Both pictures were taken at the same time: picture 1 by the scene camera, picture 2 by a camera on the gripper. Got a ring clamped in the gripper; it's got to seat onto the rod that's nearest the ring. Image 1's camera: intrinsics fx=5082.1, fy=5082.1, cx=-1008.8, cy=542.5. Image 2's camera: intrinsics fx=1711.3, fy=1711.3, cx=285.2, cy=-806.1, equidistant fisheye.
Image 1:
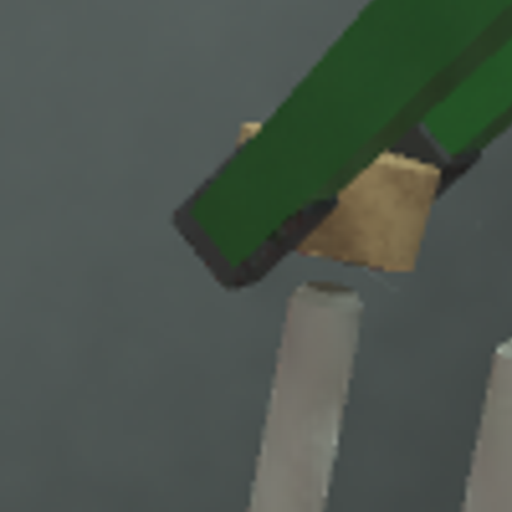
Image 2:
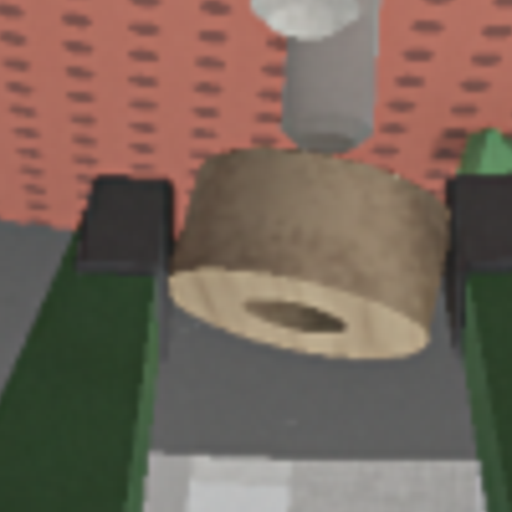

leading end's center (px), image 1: [313, 246]
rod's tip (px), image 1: [329, 288]
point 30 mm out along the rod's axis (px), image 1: [380, 29]
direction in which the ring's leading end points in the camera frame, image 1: [-0.21, 0.96, 0.20]
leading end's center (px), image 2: [325, 197]
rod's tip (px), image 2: [325, 143]
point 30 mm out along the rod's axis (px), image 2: [300, 471]
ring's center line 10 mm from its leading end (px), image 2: [299, 300]
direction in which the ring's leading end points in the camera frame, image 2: [0.23, -0.58, 0.78]
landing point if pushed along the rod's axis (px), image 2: [328, 155]
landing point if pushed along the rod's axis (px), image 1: [306, 282]
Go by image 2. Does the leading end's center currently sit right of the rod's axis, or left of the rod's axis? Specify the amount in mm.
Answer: 0.3 mm right
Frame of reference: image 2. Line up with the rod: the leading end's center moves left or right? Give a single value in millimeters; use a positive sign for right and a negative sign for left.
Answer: -0.3
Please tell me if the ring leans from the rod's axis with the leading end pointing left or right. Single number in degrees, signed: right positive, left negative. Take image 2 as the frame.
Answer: 9
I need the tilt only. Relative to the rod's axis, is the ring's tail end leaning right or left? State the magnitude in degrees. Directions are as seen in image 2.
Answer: 9 degrees left
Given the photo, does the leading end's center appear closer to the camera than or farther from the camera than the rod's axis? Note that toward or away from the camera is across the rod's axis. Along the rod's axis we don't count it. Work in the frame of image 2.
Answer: farther
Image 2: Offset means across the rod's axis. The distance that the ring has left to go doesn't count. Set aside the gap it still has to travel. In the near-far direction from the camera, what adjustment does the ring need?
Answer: Move it nearer the camera.
